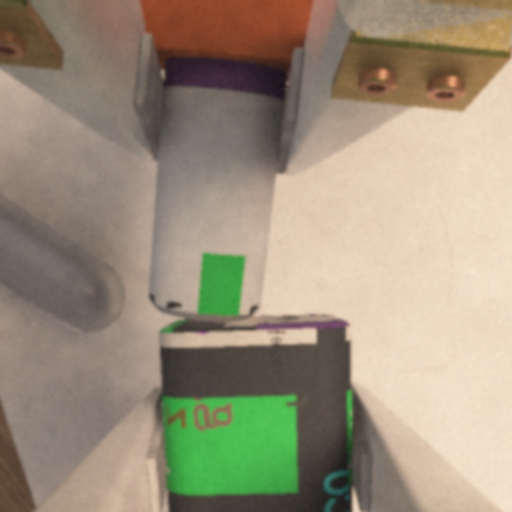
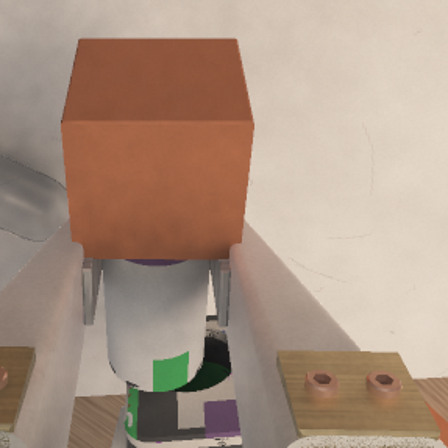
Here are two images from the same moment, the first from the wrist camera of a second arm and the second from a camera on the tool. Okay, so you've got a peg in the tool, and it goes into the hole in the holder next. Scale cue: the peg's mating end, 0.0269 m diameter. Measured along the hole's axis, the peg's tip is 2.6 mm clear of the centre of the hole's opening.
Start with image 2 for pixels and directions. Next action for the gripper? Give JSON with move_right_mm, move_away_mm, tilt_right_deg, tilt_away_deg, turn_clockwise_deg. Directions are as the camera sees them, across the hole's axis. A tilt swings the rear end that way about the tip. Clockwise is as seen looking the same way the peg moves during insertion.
{"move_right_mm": 9.6, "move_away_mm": 0.4, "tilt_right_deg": -7, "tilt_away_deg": 10, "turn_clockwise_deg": 0}
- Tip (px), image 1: [203, 310]
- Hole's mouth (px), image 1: [243, 319]
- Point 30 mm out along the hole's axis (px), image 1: [239, 192]
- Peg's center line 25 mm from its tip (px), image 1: [213, 203]
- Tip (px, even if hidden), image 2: [155, 356]
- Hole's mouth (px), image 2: [189, 356]
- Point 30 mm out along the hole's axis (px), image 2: [176, 271]
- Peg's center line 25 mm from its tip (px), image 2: [155, 294]
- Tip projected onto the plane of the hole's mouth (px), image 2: [156, 363]
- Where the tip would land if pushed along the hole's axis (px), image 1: [204, 321]
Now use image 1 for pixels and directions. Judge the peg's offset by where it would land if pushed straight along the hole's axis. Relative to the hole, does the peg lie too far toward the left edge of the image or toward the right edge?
It lies too far toward the left edge.
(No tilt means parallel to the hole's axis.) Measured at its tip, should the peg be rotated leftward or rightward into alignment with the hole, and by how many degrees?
Rightward, 7.9°
